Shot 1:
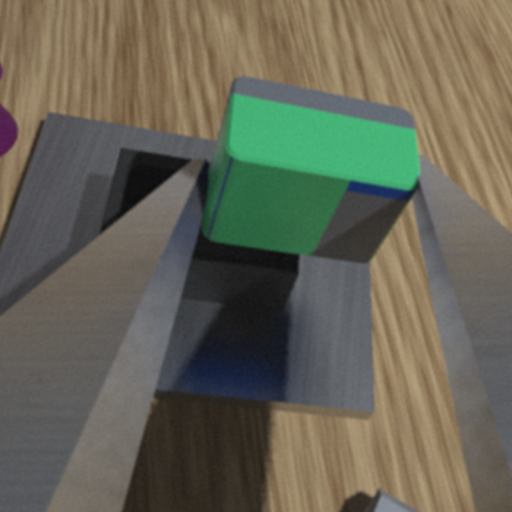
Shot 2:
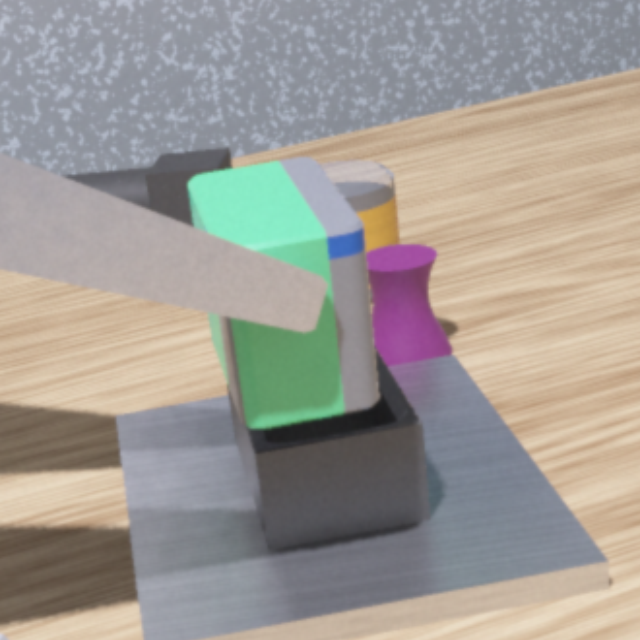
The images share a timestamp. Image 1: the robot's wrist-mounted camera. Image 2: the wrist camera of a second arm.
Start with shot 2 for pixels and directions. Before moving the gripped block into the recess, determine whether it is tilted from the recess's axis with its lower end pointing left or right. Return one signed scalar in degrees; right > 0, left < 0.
0

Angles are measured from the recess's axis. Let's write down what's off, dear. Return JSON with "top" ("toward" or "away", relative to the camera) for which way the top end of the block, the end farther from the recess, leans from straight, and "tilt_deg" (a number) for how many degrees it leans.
{"top": "toward", "tilt_deg": 2}

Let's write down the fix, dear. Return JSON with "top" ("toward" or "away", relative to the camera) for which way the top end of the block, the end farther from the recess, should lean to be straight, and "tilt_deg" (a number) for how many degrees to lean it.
{"top": "away", "tilt_deg": 2}

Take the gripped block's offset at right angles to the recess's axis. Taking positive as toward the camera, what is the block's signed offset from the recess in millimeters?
+20.3 mm
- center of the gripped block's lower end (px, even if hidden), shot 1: [290, 213]
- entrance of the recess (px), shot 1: [207, 208]
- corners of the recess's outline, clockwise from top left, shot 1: [131, 157], [291, 184], [287, 260], [112, 235]
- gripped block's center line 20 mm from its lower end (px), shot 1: [312, 163]
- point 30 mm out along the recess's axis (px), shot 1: [223, 133]
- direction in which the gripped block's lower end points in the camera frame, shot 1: [-0.29, 0.60, 0.75]
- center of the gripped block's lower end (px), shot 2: [290, 370]
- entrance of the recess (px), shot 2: [314, 385]
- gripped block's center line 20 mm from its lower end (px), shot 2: [277, 265]
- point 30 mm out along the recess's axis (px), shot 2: [296, 238]
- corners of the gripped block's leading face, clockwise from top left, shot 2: [214, 338], [327, 317], [378, 406], [248, 431]
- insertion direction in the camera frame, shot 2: [0.13, 0.86, 0.49]
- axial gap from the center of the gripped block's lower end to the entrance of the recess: 12.4 mm
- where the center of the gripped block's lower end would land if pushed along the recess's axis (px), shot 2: [298, 431]
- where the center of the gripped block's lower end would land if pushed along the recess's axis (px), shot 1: [280, 240]
